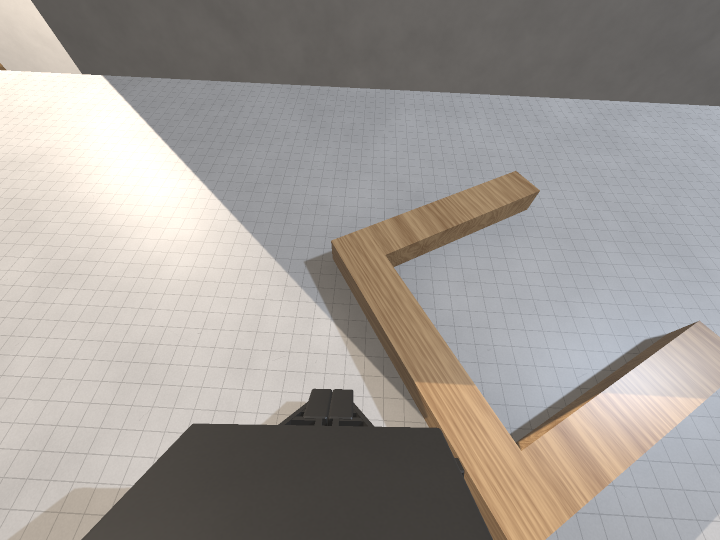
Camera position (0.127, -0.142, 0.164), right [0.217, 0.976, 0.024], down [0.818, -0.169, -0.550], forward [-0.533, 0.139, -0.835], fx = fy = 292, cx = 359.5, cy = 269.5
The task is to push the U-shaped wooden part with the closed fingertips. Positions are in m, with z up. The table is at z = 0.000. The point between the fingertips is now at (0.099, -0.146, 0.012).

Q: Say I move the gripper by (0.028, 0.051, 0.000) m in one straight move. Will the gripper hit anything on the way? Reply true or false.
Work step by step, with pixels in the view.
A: Path of the gripper's tip: (332, 396) to (454, 435)
Height above the table: 0.012 m to 0.012 m
After 0.038 m, a finger hits the U-shaped wooden part at (431, 416).
Answer: true
